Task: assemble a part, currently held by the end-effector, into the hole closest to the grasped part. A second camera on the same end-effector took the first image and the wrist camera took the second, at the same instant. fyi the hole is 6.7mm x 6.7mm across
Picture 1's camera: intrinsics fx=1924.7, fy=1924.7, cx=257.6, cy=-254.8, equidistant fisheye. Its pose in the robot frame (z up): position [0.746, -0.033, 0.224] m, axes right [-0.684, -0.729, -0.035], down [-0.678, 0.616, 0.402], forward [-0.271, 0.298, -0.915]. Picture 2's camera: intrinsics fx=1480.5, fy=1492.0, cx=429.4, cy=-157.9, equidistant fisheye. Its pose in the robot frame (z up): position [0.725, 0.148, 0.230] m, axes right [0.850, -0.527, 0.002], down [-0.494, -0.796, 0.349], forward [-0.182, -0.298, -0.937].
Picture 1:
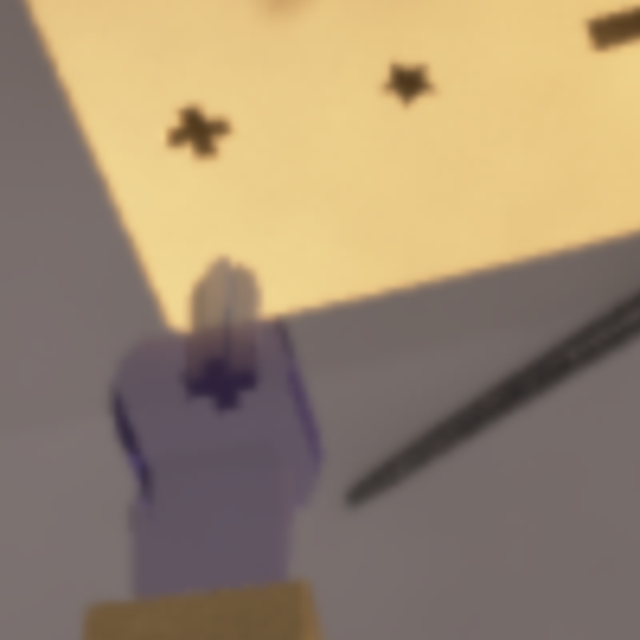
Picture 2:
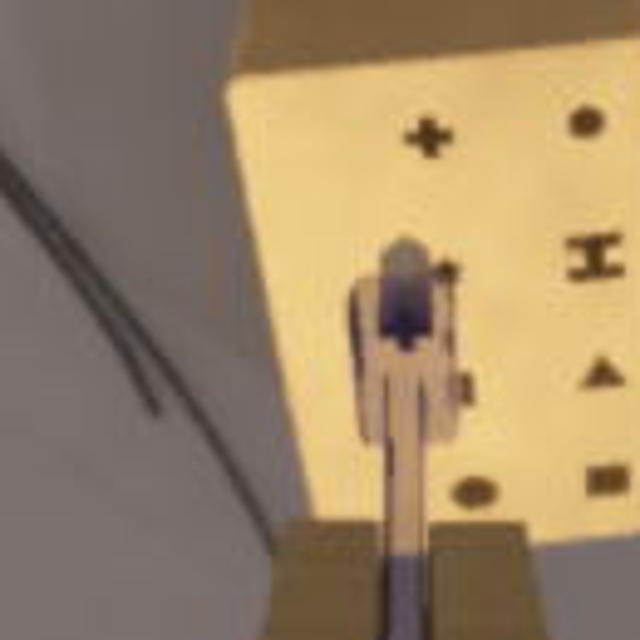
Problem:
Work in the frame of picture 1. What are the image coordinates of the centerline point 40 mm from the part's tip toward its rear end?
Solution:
[209, 571]
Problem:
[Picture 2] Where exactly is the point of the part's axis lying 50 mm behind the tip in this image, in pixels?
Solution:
[404, 541]
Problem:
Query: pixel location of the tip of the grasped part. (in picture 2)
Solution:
[405, 245]
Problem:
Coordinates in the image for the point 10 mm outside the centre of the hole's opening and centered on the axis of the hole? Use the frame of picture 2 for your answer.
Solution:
[429, 179]
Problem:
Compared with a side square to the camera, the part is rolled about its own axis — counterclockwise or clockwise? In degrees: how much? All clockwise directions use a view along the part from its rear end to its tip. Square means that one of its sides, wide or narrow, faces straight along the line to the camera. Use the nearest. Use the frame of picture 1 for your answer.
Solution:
Can't tell exactly from this view: probably between 13.0 degrees counterclockwise and 44.0 degrees counterclockwise. A closer look or another angle would help.
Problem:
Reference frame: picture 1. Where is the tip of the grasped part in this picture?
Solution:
[227, 270]
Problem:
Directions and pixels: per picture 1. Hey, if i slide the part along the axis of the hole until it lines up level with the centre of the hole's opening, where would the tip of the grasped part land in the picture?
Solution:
[236, 151]
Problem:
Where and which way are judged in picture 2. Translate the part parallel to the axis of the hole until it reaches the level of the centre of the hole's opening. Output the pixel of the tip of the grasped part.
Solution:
[407, 160]
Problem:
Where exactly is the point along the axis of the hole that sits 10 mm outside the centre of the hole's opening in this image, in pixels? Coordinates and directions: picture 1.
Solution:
[191, 190]
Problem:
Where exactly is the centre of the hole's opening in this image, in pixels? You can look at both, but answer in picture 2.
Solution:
[428, 138]
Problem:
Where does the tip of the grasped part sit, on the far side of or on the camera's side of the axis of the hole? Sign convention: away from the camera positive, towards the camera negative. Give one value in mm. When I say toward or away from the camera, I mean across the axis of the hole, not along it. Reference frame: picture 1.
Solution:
2
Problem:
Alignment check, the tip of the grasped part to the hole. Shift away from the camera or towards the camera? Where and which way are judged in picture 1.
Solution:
towards
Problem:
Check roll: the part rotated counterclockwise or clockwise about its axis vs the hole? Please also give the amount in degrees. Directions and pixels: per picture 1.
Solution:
clockwise, 3.5 degrees
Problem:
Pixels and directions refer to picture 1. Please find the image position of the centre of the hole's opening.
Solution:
[197, 133]
